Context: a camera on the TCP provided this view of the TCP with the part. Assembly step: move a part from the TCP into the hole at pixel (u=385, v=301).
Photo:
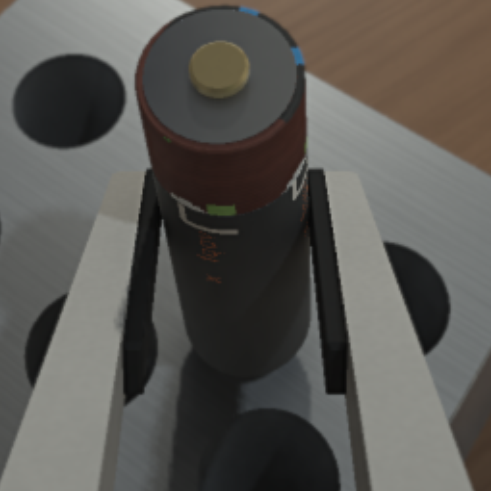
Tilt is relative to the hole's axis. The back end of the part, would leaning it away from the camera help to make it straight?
Yes
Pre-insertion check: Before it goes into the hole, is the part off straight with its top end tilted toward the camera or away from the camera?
Its top end is tilted 5° toward the camera.
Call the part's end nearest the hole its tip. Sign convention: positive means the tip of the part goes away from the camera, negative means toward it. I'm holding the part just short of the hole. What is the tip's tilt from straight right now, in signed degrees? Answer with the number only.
5
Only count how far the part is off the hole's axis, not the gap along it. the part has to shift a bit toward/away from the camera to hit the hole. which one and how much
away, 5.2 mm
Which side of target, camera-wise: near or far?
Near.
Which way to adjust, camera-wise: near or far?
Far.
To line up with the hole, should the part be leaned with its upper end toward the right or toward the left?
Its upper end should be leaned toward the right.
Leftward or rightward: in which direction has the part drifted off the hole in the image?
Leftward
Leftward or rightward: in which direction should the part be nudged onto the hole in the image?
Rightward
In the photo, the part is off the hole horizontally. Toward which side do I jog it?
The right side
